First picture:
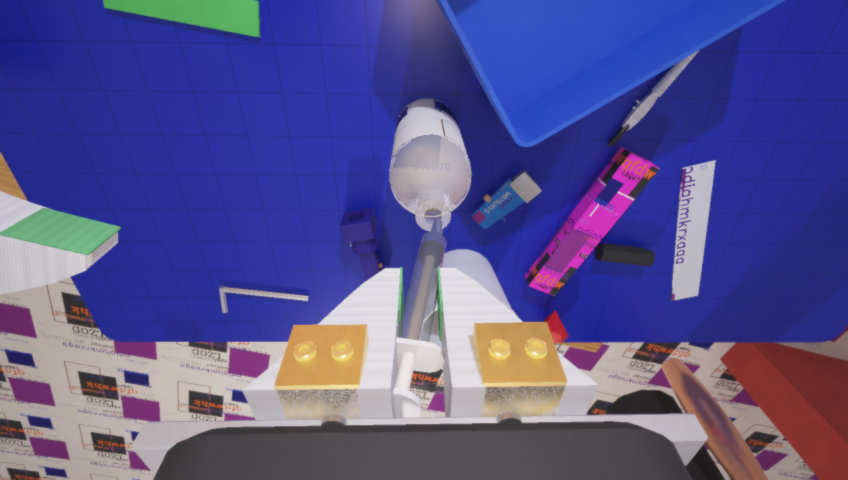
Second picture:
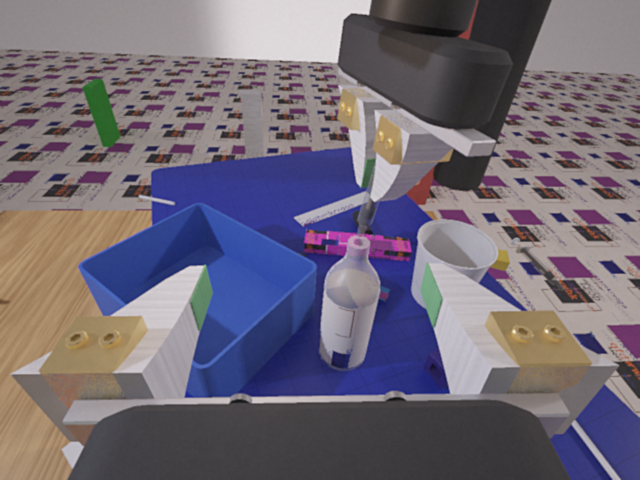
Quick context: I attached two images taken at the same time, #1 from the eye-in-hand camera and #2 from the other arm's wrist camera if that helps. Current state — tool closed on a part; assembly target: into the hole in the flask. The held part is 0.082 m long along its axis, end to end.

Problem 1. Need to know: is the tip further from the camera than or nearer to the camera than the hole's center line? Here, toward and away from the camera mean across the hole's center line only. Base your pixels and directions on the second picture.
further
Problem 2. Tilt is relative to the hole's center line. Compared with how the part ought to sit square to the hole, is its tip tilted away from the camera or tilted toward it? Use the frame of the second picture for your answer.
Away from the camera
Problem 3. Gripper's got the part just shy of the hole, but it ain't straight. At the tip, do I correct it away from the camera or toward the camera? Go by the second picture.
Toward
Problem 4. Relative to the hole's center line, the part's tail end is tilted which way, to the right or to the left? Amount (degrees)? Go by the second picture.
7° right
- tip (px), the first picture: (437, 224)
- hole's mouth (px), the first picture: (433, 216)
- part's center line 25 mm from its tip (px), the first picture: (429, 261)
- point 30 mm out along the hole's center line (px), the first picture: (436, 257)
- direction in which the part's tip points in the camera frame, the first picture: [0.14, -0.55, 0.82]
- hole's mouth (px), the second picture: (359, 242)
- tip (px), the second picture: (360, 234)
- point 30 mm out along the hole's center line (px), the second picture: (365, 203)
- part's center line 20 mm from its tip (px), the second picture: (367, 212)
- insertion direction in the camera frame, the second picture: [-0.05, 0.78, 0.62]
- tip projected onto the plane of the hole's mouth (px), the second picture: (359, 240)
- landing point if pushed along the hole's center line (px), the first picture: (437, 218)
